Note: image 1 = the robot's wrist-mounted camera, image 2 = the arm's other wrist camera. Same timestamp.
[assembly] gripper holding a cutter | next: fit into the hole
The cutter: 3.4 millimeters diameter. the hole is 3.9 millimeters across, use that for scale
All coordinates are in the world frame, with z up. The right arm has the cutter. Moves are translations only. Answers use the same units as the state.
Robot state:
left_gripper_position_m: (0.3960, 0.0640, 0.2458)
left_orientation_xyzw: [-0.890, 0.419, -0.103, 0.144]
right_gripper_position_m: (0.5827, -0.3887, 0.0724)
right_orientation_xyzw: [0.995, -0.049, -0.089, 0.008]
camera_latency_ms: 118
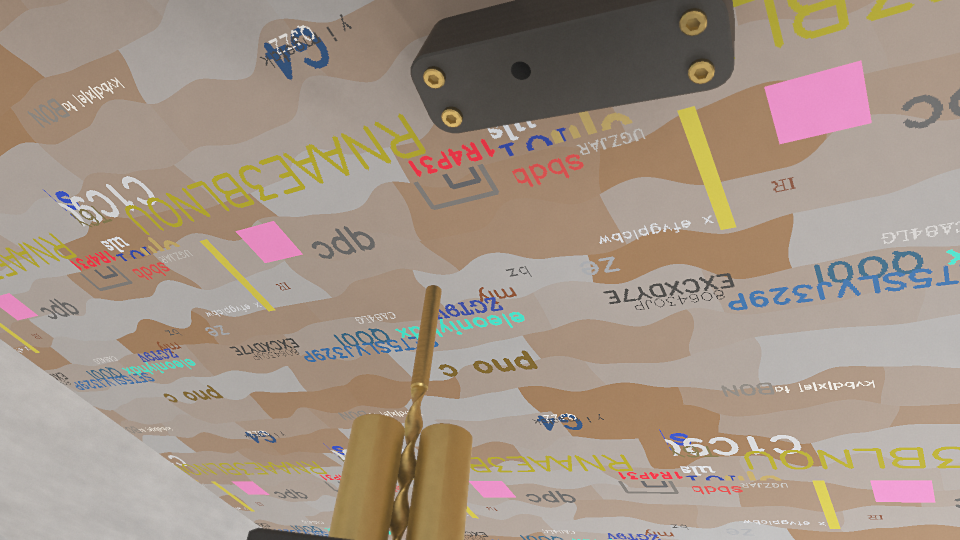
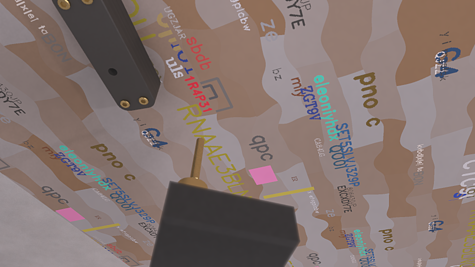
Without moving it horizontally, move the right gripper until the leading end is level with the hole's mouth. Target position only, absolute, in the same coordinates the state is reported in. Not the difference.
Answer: (0.5827, -0.3887, 0.0494)
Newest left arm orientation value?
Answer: [-0.890, 0.419, -0.103, 0.144]
